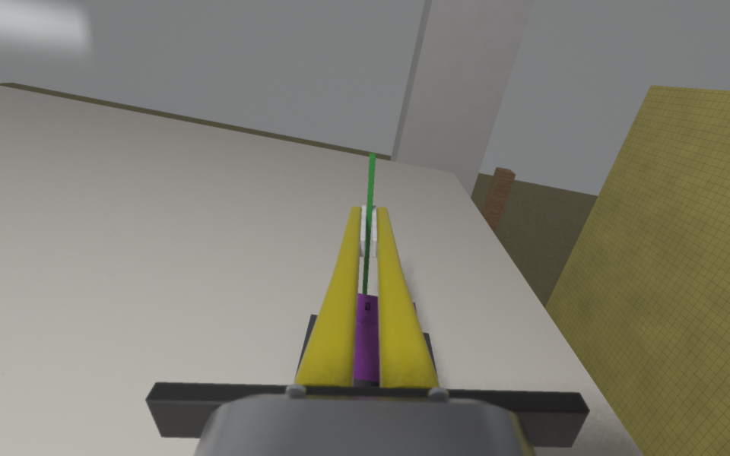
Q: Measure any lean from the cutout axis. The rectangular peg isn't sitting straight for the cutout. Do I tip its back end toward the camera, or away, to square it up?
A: Away

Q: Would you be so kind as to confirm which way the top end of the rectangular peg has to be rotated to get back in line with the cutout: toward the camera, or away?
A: Away

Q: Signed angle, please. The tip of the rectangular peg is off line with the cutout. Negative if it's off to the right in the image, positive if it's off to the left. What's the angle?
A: -7°

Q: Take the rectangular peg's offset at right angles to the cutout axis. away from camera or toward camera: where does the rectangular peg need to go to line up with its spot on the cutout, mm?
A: toward camera, 1.9 mm

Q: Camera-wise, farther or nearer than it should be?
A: Farther

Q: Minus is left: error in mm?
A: -3.7 mm
